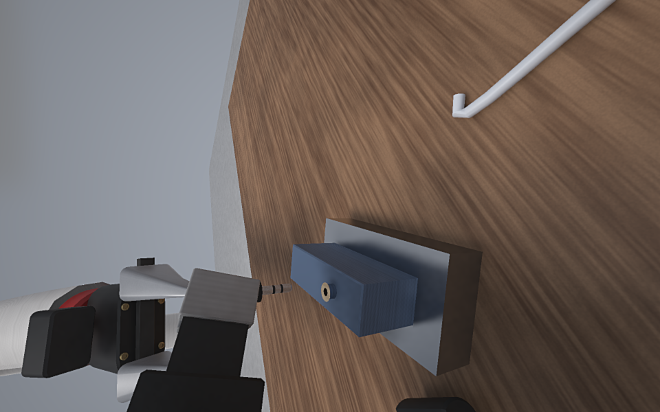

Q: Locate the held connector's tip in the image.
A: (290,287)
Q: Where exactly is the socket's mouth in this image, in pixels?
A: (325,291)
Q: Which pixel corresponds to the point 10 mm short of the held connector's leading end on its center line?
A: (268,290)
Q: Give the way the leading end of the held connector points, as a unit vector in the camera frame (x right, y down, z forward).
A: [0.87, 0.04, 0.48]
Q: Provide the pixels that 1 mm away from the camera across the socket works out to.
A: 1.0
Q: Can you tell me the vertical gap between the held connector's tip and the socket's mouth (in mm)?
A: 16.7 mm
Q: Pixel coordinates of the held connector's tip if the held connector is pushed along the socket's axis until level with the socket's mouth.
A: (324,283)
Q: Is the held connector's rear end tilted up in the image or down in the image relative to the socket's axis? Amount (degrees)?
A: 0°
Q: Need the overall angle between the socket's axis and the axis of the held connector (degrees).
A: 0°
